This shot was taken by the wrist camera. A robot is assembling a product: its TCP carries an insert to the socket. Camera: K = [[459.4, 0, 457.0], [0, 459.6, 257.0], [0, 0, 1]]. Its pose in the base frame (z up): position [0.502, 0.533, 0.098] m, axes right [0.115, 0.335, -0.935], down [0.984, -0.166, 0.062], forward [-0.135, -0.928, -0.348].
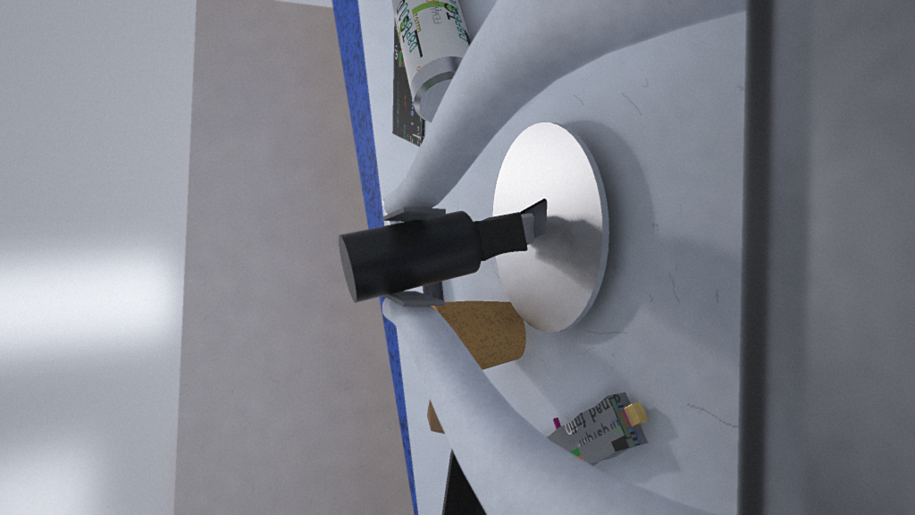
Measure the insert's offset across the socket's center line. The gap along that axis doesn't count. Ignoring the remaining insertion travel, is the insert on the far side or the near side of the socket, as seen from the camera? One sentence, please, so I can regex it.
It is on the far side.
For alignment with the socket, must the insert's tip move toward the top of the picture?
Yes
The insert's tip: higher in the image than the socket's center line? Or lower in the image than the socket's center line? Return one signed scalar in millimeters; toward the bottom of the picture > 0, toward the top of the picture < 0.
+2
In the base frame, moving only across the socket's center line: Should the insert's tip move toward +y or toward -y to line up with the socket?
+y
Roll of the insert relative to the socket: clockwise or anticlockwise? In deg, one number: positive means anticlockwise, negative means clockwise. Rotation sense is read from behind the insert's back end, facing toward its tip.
-10
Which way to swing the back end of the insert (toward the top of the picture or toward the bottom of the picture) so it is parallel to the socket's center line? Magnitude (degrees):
Up, 9°
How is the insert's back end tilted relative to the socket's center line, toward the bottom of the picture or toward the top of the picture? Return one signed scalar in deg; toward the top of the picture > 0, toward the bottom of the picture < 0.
-9
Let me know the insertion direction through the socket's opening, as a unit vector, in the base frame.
[0.00, 0.00, -1.00]
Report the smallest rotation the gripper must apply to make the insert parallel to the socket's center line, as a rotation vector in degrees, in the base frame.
[-2, -9, 0]
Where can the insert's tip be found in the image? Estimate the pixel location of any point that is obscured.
[523, 229]
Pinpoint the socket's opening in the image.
[533, 221]
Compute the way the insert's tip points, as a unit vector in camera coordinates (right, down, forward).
[0.92, -0.22, 0.34]
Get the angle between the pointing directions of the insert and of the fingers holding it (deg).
88°
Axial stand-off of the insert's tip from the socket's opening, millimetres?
3 mm
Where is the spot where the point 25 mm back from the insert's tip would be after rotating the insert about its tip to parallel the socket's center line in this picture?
[452, 232]
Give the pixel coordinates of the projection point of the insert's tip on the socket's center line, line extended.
[525, 221]
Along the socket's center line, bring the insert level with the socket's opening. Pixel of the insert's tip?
[531, 228]
